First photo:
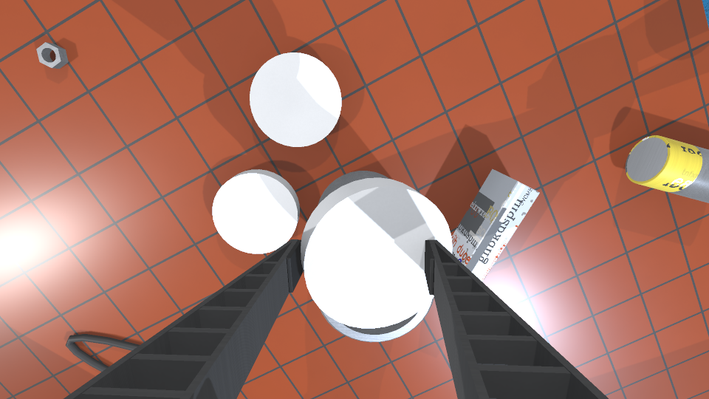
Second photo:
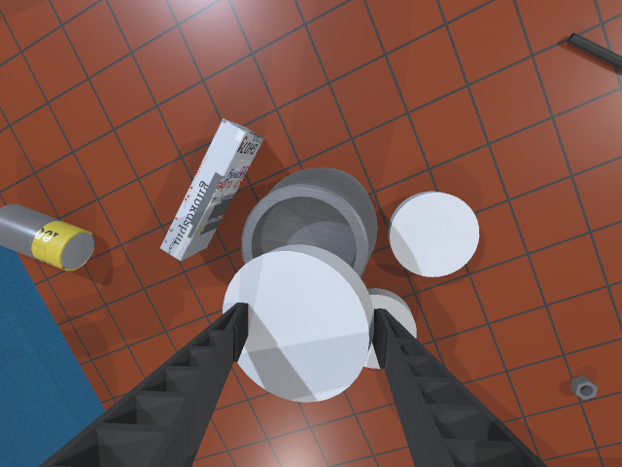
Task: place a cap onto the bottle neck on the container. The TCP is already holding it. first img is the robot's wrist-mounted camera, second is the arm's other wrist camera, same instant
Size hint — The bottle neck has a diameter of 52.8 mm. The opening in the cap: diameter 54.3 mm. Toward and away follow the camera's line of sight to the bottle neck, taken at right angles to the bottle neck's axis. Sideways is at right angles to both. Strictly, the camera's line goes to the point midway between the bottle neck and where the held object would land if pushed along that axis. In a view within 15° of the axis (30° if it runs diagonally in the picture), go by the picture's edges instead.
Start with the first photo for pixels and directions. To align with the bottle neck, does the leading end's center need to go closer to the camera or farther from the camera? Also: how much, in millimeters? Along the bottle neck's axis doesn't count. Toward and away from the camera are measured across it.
farther, 24.6 mm
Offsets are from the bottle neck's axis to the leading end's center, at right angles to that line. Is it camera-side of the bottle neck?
Yes.
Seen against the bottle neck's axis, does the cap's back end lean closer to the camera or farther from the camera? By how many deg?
farther, 3°
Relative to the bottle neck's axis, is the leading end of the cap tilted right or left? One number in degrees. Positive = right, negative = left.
-11
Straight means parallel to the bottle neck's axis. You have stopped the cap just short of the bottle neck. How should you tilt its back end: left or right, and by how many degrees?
Left, 11°
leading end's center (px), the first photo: (371, 246)
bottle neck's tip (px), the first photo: (376, 291)
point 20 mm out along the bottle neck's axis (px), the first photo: (380, 317)
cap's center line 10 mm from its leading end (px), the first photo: (378, 257)
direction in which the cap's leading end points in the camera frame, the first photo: [-0.23, -0.28, 0.93]
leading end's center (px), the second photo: (303, 314)
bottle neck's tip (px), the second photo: (302, 249)
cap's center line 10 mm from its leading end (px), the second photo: (293, 324)
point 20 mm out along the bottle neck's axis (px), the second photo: (293, 263)
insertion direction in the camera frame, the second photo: [0.13, -0.19, 0.97]
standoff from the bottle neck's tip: 7.5 mm
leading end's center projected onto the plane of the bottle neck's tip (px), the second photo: (306, 306)
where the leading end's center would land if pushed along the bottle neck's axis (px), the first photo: (370, 239)
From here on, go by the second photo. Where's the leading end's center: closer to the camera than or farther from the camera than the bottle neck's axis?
farther
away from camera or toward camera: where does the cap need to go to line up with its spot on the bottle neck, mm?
toward camera, 21.9 mm
